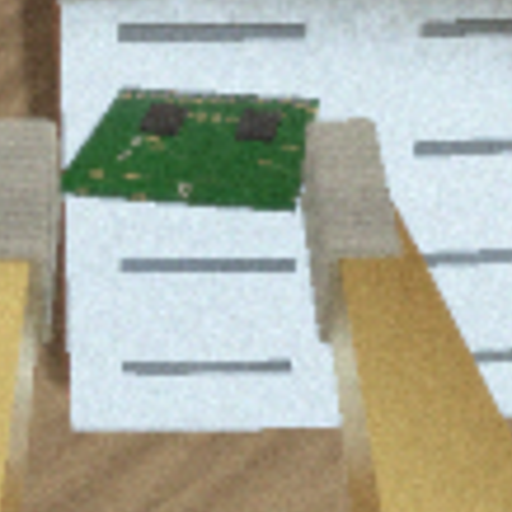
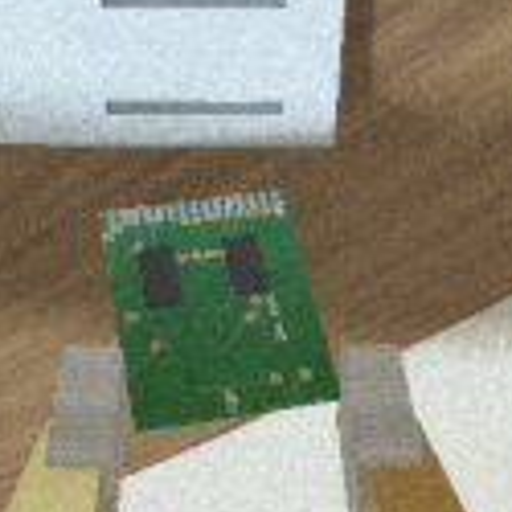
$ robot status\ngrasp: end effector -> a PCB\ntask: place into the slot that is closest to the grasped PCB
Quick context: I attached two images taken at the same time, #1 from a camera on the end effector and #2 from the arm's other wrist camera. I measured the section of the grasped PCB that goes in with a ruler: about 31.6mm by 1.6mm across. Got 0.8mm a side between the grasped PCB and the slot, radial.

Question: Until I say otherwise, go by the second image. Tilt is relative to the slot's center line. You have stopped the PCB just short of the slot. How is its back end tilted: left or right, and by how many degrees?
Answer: Right, 11°
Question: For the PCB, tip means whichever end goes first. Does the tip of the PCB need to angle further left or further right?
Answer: Further right
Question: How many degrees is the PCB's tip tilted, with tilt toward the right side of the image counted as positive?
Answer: -11°
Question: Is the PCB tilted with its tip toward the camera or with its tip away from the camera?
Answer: It's tilted 6° with its tip toward the camera.
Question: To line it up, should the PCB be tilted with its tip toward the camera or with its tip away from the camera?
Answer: Tilt it 6° with its tip away from the camera.
